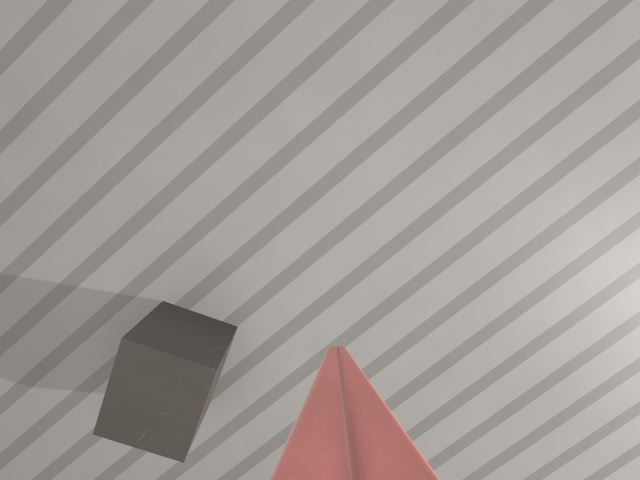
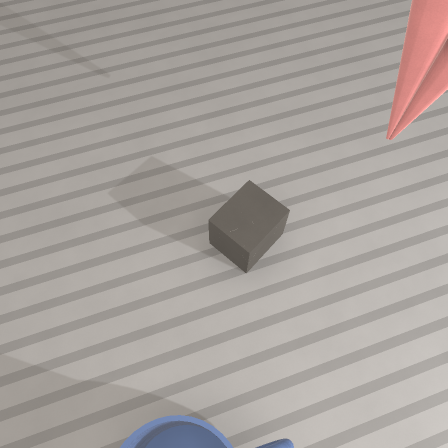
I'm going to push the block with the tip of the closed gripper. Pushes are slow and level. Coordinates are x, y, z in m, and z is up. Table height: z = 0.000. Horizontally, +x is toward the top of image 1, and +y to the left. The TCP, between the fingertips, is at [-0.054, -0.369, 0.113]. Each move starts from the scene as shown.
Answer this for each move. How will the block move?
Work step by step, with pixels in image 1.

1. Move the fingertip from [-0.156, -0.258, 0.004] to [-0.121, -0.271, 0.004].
Center of mass: [172, 375]
Path: [137, 422] to [155, 367]
Looking along the push, its line passes 0.014 m left of the center of mass.
Pushing on the left turns it clockwise.
Answer: It slides, and turns clockwise by about 15° (seen from above).

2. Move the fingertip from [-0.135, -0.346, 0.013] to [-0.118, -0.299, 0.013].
Center of mass: [172, 375]
Path: [284, 398] to [198, 370]
Looking along the push, its line passes 0.001 m right of the center of mass.
That leaves almost no lever to turn it.
Answer: It slides along with almost no turn.

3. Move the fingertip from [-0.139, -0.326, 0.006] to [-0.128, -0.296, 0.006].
Center of mass: [172, 375]
Path: [250, 398] to [198, 381]
Looking along the push, its line passes 0.010 m left of the center of mass.
Pushing on the left turns it clockwise.
Answer: It slides, and turns clockwise by about 20° (seen from above).

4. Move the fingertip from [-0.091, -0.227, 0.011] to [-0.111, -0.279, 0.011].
Center of mass: [172, 375]
Path: [62, 323] to [162, 357]
The line of the push goes through the center of mass.
That leaves almost no lever to turn it.
Answer: It slides along with almost no turn.

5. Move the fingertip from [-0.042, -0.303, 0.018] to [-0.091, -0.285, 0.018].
Center of mass: [172, 375]
Path: [194, 237] to [164, 329]
Looking along the push, its line passes 0.012 m right of the center of mass.
Pushing on the right turns it counterclockwise.
Answer: It slides, and turns counterclockwise by about 10° (seen from above).

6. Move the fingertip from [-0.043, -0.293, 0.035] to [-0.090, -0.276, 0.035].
Center of mass: [172, 375]
Path: [161, 246] to [132, 342]
Looking along the push, its line passes 0.021 m right of the center of mass.
Pushing on the right turns it counterclockwise.
Answer: It slides, and turns counterclockwise by about 10° (seen from above).
